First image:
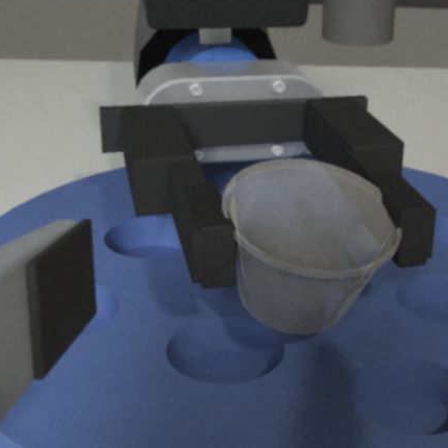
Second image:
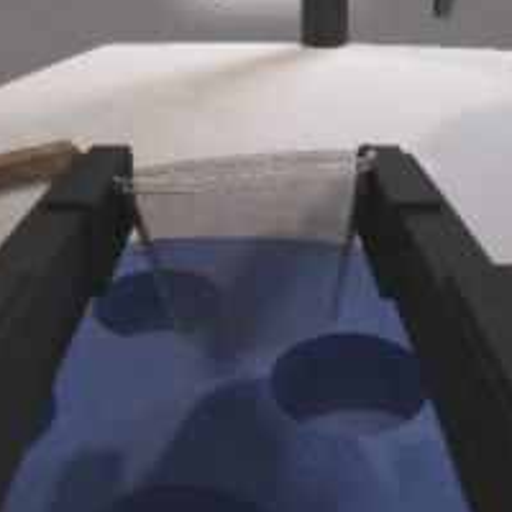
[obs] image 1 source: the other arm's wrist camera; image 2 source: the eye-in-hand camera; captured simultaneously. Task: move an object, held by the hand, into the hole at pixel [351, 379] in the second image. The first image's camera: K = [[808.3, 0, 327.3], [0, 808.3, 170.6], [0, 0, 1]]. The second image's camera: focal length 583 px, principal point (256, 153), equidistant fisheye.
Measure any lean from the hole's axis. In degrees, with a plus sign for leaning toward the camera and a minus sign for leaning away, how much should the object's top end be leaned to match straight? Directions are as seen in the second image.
+14°
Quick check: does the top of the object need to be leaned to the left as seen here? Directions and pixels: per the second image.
No.
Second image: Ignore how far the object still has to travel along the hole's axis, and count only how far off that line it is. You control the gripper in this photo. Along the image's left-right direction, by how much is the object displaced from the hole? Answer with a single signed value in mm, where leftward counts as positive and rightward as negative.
+20.6 mm
